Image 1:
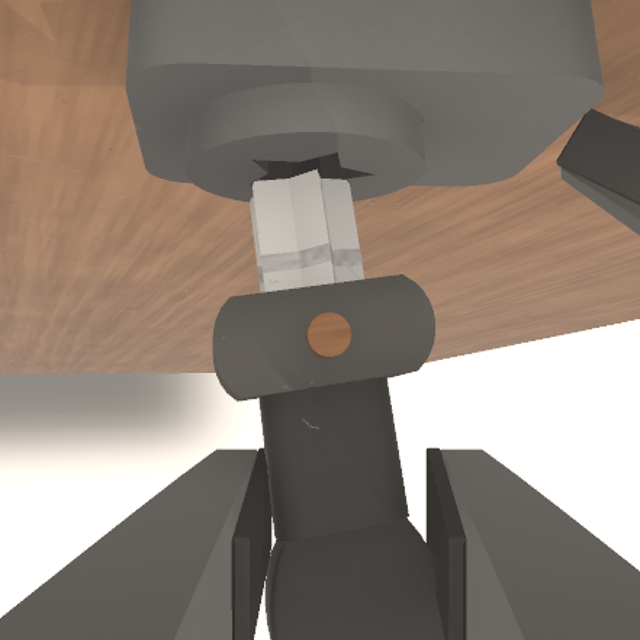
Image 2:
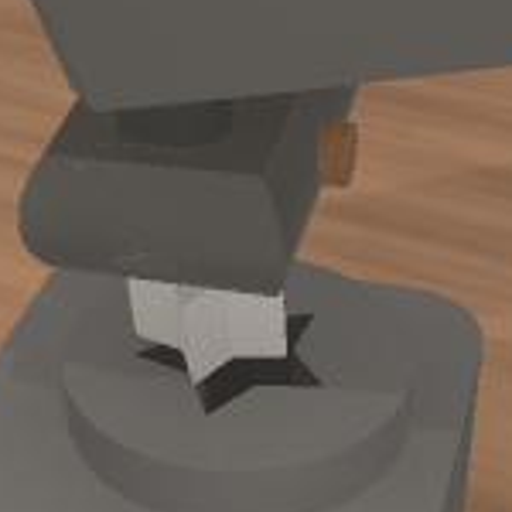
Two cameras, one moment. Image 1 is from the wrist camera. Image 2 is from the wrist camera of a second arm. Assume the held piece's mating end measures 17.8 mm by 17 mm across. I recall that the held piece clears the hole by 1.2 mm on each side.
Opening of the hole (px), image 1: [306, 173]
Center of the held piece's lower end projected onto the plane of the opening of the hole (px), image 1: [294, 178]
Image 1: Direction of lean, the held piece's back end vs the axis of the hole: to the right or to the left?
Right
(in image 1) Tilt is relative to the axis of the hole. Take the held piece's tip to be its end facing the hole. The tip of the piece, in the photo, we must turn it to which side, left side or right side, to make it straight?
right
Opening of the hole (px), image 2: [235, 351]
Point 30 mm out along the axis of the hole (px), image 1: [310, 357]
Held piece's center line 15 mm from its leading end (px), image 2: [206, 229]
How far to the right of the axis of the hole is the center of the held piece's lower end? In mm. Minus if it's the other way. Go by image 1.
-2.0
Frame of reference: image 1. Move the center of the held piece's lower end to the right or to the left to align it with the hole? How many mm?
Right, 2.0 mm
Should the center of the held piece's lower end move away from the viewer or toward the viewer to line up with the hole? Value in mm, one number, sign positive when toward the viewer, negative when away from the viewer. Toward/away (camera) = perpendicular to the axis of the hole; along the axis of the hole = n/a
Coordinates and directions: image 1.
2.5
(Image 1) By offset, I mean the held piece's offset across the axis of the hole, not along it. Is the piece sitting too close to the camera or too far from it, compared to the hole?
Too far
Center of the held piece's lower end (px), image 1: [295, 185]
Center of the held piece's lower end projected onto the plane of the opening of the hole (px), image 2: [217, 338]
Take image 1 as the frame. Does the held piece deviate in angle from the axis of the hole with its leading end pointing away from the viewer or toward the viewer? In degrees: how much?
Toward, 2°
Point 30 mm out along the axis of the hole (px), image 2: [231, 117]
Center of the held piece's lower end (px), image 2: [217, 330]
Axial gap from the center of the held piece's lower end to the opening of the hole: 1.2 mm
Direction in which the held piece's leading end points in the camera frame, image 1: [-0.15, -0.95, 0.29]
